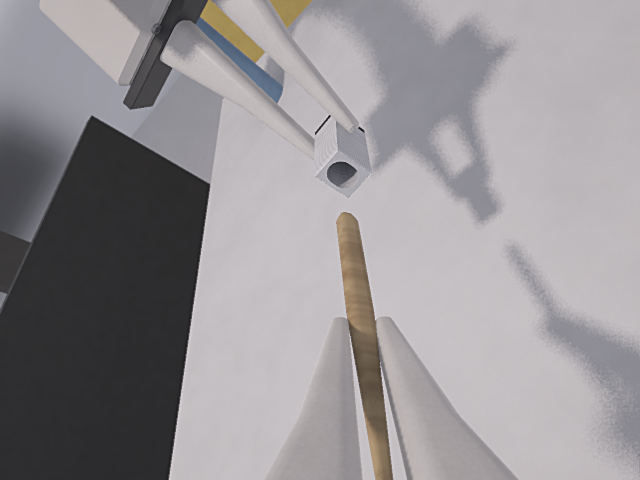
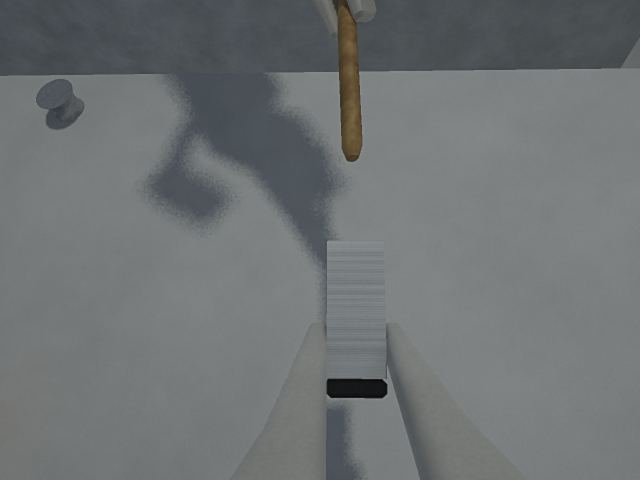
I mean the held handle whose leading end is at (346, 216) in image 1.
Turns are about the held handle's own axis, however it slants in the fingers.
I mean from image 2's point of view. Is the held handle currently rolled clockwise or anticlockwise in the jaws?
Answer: Anticlockwise
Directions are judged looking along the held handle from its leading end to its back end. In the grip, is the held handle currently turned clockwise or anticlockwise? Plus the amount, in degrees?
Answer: Anticlockwise, 20.8°
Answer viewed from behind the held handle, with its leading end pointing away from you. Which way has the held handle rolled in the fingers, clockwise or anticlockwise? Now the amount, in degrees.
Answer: Clockwise, 20.8°
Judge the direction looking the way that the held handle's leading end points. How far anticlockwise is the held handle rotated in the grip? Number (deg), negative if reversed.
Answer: -20.8
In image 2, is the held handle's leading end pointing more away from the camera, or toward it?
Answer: Toward
